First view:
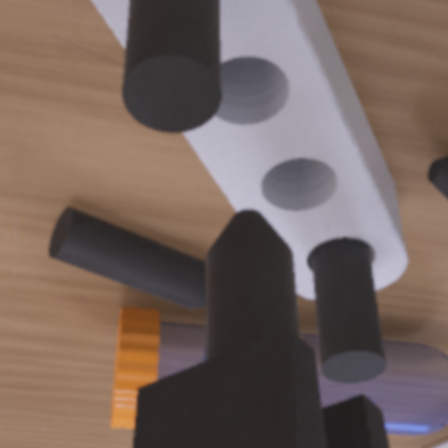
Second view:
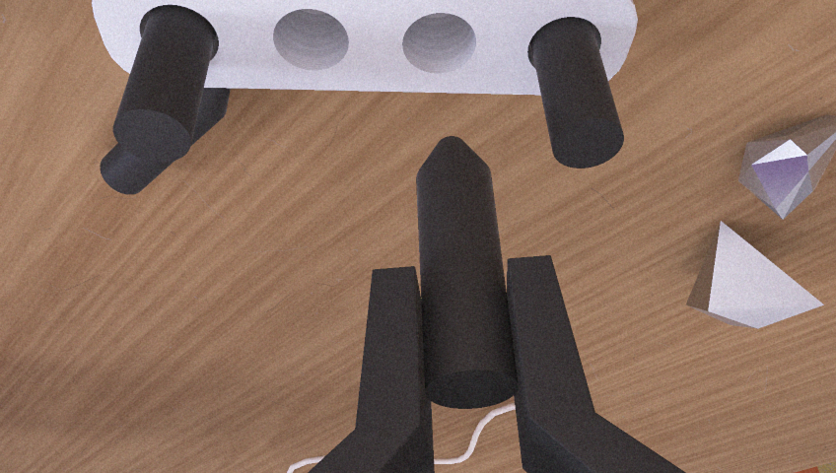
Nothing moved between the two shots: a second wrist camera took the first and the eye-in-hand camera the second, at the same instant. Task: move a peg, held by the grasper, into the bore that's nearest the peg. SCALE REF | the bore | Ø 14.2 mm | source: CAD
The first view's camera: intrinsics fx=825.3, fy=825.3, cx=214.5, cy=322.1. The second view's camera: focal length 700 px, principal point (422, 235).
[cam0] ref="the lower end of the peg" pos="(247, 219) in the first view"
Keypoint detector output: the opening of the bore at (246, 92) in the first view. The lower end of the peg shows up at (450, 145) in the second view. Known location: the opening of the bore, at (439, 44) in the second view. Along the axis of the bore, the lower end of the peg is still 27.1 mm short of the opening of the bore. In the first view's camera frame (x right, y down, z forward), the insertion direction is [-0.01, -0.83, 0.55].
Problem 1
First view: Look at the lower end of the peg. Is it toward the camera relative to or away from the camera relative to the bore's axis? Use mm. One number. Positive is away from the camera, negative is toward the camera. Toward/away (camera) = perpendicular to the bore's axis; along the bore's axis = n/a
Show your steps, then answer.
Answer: The first view: leading end at (247, 219), bore at (246, 92)
The second view: leading end at (450, 145), bore at (439, 44)
Let g be the gap along the axis, d the offset away from the first view's camera, and s the offset to the right in the first view
s ≈ -0.5 mm
In the first view it looks 17.5 mm out along the axis: 0.66 g + 0.75 d = 17.5
In the second view it looks 16.6 mm out along the axis: 0.62 g - 0.4 d + 0.68 s = 16.6
Solving: g = 27.0 mm, d = -0.5 mm
Final answer: -0.5
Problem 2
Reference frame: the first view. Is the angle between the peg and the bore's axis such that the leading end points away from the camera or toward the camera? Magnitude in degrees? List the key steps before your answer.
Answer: Leading end at (247, 219)
20 mm back along its center line: (253, 337)
If it were straight, that would be at (252, 337)
The difference has a component of 0.4 px toward the camera
At about 4.13 px/mm, that's 0.4 / 4.13 = 0.1 mm
Its rear end leans asin(0.1 / 20) = 0° that way
Final answer: 0 degrees
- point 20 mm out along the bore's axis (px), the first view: (249, 184)
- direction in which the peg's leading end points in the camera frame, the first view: [-0.01, -0.83, 0.56]
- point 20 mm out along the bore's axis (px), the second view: (445, 117)
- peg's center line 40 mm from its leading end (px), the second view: (469, 363)
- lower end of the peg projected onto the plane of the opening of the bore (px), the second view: (442, 43)
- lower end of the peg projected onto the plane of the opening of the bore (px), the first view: (242, 90)
